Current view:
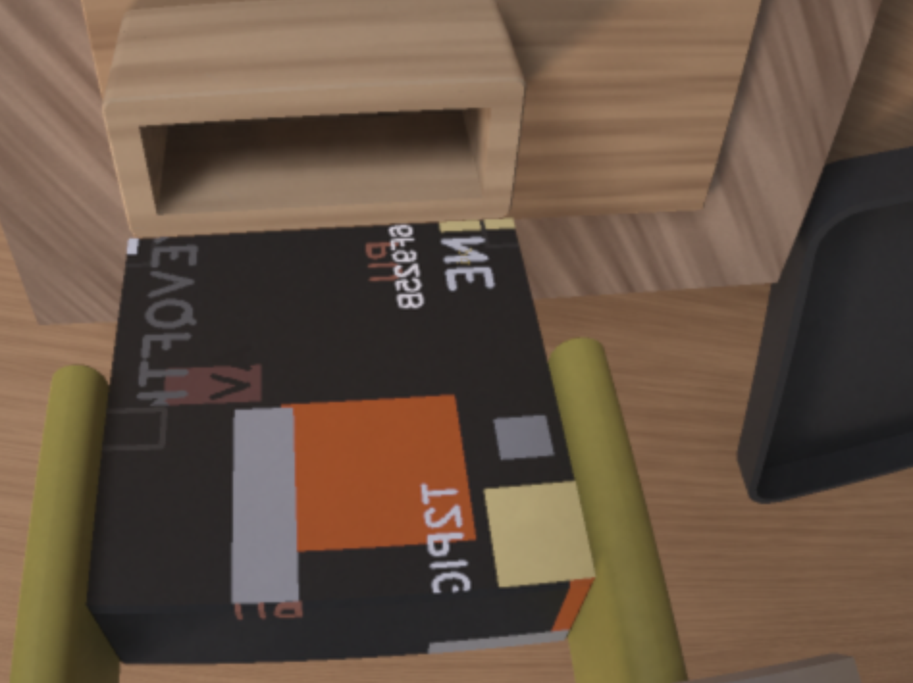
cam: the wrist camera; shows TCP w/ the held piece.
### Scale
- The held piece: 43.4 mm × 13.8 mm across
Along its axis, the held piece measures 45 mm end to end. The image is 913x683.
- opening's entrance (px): (317, 162)
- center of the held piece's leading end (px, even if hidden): (322, 267)
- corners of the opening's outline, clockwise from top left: (138, 126), (491, 107), (482, 197), (156, 215)
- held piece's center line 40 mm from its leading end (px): (340, 582)
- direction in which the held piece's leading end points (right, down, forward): [-0.05, -0.71, 0.70]
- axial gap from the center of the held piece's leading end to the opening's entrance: 20 mm
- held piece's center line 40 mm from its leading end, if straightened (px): (340, 582)
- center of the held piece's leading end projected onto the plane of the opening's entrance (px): (316, 157)

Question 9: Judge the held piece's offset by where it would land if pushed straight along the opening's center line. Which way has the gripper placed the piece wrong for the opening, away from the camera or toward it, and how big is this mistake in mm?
Toward the camera, 1 mm.

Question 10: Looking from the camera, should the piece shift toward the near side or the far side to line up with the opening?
Far side

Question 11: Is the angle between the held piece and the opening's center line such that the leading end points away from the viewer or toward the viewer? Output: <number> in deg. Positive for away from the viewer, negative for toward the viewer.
0

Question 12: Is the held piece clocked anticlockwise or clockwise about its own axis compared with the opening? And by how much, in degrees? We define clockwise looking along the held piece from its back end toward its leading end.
0 deg

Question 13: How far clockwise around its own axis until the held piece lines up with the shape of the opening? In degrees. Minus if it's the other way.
0
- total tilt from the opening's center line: 0 deg
